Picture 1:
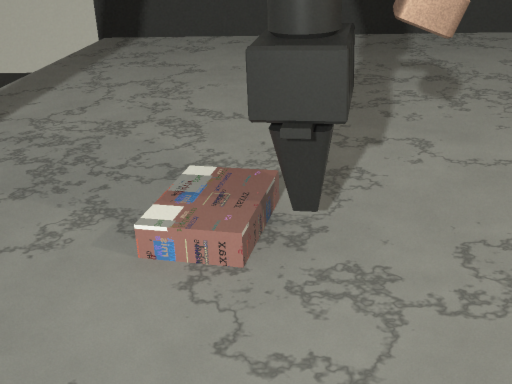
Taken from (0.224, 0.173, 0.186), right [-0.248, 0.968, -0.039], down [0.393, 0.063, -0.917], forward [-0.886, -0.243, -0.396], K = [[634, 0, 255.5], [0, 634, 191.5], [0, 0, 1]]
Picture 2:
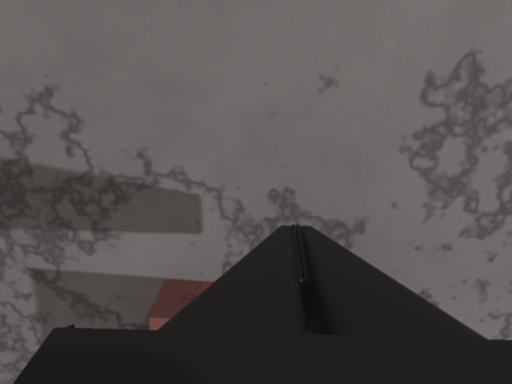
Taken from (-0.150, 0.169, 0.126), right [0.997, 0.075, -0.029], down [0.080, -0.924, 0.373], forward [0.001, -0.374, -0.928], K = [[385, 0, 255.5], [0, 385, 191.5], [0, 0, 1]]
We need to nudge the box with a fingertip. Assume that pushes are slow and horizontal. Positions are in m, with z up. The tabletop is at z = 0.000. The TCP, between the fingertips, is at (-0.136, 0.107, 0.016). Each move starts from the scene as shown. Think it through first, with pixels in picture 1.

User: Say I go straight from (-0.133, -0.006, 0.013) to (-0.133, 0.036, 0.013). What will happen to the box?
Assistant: Center of mass: (213, 210)
Path: (141, 202) to (200, 206)
Looking along the push, its line passes 0.001 m left of the center of mass.
That leaves almost no lever to turn it.
Answer: It slides along with almost no turn.

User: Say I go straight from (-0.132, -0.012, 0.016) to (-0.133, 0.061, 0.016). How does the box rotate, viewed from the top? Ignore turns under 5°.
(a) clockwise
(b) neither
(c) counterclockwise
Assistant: Center of mass: (213, 210)
Path: (131, 198) to (235, 205)
The line of the push goes through the center of mass.
That leaves almost no lever to turn it.
Answer: b
